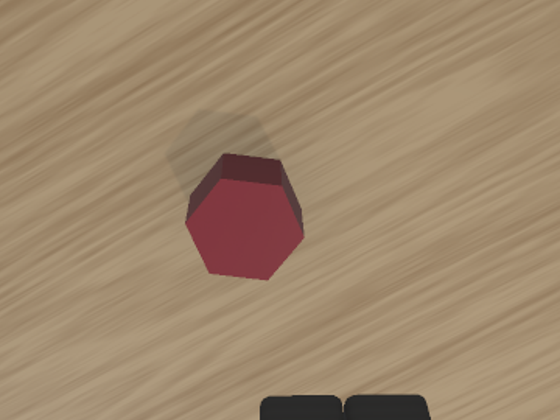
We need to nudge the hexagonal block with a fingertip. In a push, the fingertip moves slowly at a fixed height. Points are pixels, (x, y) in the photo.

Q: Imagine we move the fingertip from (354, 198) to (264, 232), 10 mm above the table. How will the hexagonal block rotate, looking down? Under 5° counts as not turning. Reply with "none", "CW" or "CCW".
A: CW
